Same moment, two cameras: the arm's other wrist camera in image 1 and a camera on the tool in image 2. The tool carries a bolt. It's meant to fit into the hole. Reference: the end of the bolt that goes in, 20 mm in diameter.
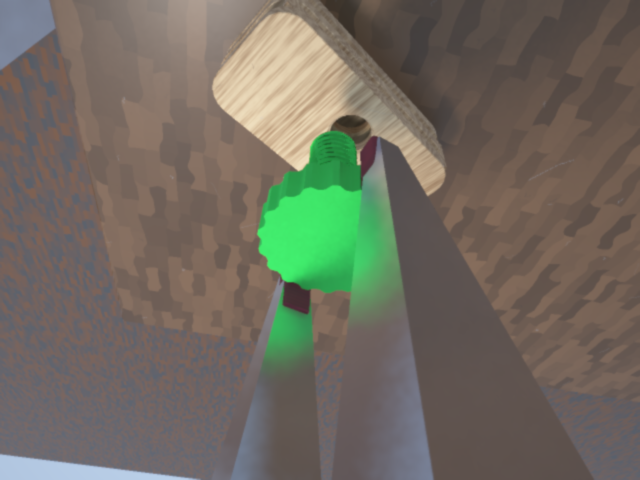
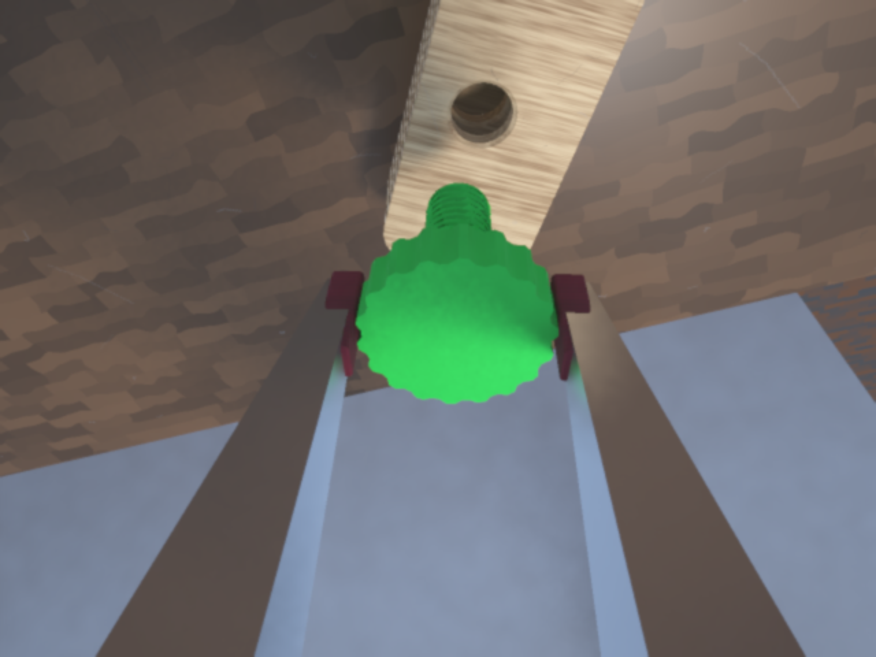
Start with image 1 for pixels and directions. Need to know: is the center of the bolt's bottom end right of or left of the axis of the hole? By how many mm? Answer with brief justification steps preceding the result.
Tip at (333, 150), hole at (350, 135)
Gap along the axis ≈ 35.9 mm
Pushed straight in, it lands at (336, 107)
Its miss has a component of 15.6 px left
Scale that way ≈ 2.04 px/mm
Offset = 15.6 / 2.04 = 7.6 mm
=> Left, 7.6 mm

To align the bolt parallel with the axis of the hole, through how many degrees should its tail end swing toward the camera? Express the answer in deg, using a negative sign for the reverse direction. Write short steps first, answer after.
If it were straight, the bolt would be seen about 34° from end-on
It's seen about 32° from end-on
Its tail end leans 34 - 32 = 2° toward the camera, so its tip points away from the camera
=> -2

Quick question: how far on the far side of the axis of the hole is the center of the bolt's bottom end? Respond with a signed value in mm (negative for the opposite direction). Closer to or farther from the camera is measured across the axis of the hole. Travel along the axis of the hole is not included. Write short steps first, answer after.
Image 1: tip at (333, 150), hole at (350, 135)
Image 2: tip at (458, 209), hole at (482, 115)
Let g be the gap along the axis, d the offset away from image 1's camera, and s the offset to the right in image 1
s ≈ -7.6 mm
In image 1 it looks 6.3 mm out along the axis: 0.53 g + 0.85 d + 0.03 s = 6.3
In image 2 it looks -11.7 mm across the axis (right is positive): 0.95 d - 0.32 s = -11.7
Solving: g = 36.2 mm, d = -14.9 mm
=> -14.9
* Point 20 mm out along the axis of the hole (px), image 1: (350, 158)
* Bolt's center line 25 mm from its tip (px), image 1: (332, 186)
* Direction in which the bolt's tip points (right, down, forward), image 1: [0.04, -0.68, 0.73]
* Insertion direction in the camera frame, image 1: [0.06, -0.71, 0.70]
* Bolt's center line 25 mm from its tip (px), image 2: (457, 258)
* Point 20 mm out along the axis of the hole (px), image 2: (486, 142)
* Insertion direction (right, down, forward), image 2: [-0.01, -0.68, 0.73]
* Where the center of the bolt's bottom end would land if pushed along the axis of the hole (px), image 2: (454, 154)

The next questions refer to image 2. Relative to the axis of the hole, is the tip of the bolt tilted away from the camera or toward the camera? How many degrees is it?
0°
